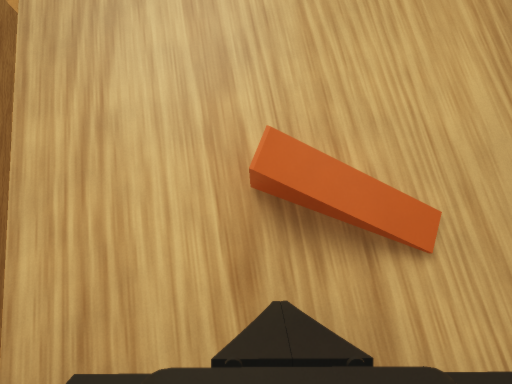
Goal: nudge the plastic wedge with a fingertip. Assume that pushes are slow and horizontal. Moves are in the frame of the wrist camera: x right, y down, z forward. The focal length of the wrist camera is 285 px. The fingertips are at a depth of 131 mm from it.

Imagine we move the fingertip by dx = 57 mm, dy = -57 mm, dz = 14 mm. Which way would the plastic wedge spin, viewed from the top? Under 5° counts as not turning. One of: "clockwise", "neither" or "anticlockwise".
anticlockwise
